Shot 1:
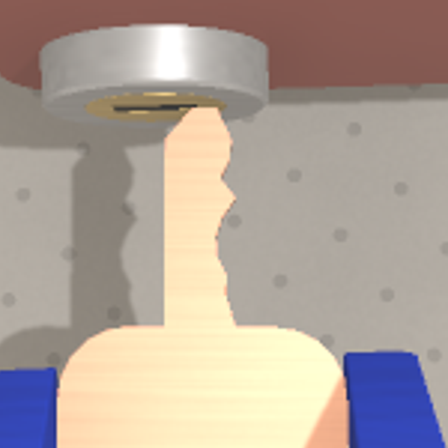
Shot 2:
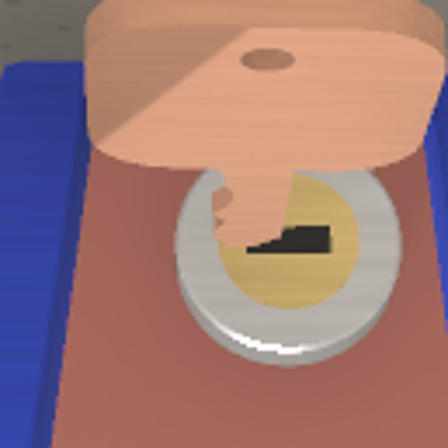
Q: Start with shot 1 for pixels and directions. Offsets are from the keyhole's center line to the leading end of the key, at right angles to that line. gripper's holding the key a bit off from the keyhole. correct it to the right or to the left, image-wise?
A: to the left
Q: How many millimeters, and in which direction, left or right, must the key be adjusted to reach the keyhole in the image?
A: 4.6 mm, left
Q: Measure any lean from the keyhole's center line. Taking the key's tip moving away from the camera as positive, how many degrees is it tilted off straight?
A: -2°
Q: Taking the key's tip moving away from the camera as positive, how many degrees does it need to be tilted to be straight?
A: 2°
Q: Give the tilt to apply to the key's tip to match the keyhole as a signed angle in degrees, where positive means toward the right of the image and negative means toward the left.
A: -2°
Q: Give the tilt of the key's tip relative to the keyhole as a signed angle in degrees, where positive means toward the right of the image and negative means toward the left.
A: +2°
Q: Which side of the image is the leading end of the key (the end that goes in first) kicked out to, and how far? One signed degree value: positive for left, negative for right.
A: -2°
